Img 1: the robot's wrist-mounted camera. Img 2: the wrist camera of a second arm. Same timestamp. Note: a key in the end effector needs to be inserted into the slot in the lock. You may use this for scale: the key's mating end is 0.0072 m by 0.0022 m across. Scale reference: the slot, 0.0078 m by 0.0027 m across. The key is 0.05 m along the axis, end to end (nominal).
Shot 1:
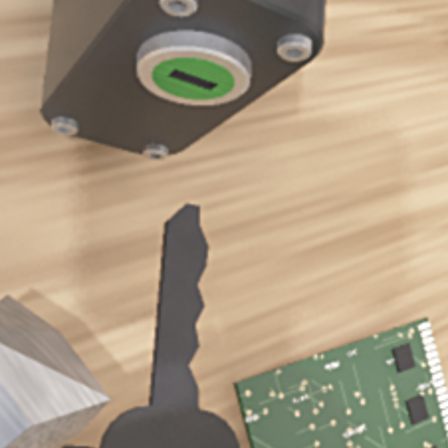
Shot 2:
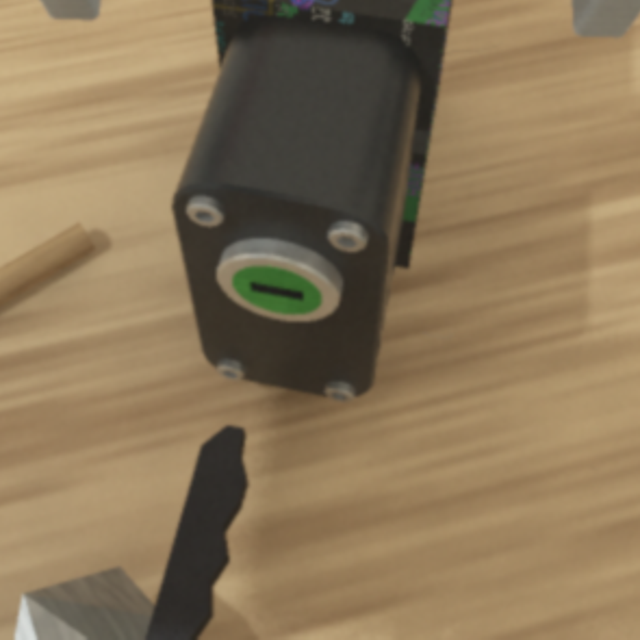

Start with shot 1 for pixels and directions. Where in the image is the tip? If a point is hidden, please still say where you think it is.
(190, 206)
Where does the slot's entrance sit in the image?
(193, 79)
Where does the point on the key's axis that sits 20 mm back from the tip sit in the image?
(180, 338)
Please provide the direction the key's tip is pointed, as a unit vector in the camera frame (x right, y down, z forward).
[0.07, -0.98, 0.17]
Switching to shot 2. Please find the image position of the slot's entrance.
(276, 291)
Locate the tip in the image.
(236, 429)
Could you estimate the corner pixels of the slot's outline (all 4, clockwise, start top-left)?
(249, 281), (303, 291), (303, 300), (250, 290)
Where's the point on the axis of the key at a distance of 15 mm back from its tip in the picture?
(203, 554)
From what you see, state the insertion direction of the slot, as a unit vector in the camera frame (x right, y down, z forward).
[0.21, -0.76, 0.62]
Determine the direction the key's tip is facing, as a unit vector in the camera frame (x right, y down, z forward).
[0.21, -0.76, 0.62]
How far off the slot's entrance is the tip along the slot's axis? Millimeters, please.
21 mm
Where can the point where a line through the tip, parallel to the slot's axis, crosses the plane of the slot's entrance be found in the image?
(276, 281)
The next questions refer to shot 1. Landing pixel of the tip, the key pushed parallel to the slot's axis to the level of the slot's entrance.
(201, 72)
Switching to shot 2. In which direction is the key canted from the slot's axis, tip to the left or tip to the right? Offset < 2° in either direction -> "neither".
neither
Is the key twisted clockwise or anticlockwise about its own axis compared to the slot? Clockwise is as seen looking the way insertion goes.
Anticlockwise
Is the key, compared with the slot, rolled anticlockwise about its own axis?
Yes
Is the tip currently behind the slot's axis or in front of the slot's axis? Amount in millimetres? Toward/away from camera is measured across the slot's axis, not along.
3 mm in front
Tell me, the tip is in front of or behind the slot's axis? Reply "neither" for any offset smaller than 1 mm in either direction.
In front
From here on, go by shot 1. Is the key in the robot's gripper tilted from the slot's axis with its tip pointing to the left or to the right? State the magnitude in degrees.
0°
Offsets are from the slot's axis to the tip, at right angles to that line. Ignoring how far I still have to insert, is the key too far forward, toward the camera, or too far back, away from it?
It's too far forward.
